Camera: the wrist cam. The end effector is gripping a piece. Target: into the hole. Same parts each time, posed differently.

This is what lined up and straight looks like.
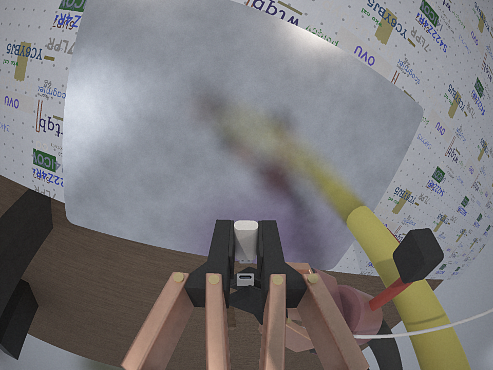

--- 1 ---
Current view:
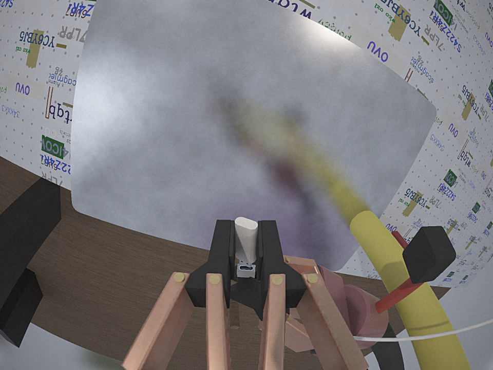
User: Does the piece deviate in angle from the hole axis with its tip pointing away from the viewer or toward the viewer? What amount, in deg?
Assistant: toward, 5°
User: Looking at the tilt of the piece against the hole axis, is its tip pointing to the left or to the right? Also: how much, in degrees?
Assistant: 0°
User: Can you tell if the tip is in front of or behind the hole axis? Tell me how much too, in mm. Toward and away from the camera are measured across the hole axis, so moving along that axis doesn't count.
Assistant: in front, 3.1 mm
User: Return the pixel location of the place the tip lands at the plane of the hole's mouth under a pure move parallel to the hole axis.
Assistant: (245, 272)
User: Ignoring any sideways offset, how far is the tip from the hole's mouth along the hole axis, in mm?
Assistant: 10.0 mm

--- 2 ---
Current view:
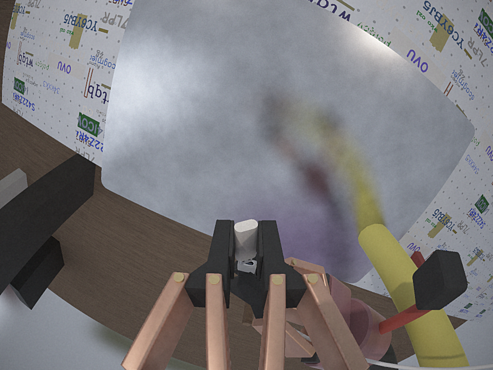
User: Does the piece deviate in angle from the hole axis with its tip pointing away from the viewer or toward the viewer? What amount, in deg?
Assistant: 0°
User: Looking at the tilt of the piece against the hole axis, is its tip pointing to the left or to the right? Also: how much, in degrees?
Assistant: 0°
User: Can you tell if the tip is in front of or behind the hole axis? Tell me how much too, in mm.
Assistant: in front, 3.6 mm
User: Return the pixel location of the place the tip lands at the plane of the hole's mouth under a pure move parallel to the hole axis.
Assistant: (245, 267)
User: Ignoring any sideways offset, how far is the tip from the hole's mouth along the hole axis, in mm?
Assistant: 7.2 mm

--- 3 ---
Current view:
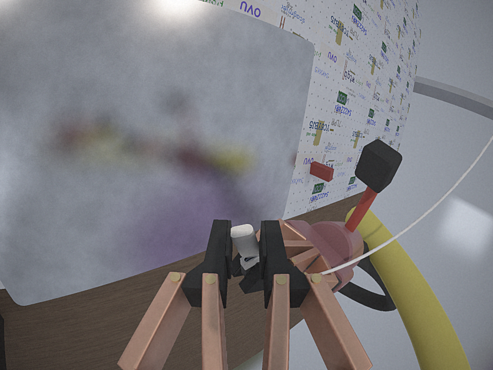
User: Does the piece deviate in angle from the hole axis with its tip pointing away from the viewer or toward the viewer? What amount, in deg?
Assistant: away, 6°
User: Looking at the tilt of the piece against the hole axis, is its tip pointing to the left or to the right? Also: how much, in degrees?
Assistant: right, 9°
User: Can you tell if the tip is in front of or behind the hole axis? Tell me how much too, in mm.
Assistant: behind, 0.8 mm
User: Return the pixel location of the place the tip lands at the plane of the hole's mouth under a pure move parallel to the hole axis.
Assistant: (252, 256)
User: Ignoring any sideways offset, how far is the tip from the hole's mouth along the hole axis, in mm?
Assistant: 0.8 mm

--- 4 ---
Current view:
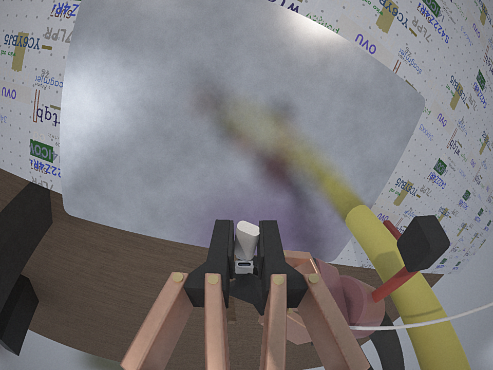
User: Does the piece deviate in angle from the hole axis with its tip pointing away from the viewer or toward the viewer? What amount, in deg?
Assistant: away, 5°
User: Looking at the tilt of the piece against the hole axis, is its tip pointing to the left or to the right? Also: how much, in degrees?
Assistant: left, 5°
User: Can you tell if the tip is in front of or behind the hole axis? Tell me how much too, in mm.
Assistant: in front, 0.8 mm
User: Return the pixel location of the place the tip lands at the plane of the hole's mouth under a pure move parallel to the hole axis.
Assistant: (242, 265)
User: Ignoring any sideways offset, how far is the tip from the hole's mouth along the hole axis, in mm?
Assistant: 8.7 mm

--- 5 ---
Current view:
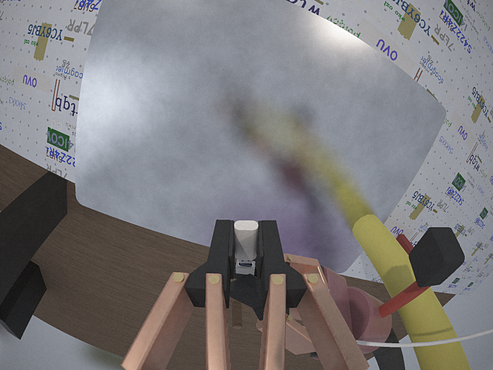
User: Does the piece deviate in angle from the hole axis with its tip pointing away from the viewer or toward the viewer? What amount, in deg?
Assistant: 0°
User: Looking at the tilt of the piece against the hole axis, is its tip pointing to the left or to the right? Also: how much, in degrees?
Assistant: 0°
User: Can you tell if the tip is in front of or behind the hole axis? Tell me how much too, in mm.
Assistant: 0.0 mm
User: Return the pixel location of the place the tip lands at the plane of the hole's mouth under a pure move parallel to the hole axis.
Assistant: (245, 264)
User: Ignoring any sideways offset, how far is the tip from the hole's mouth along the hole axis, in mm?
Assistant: 2.8 mm
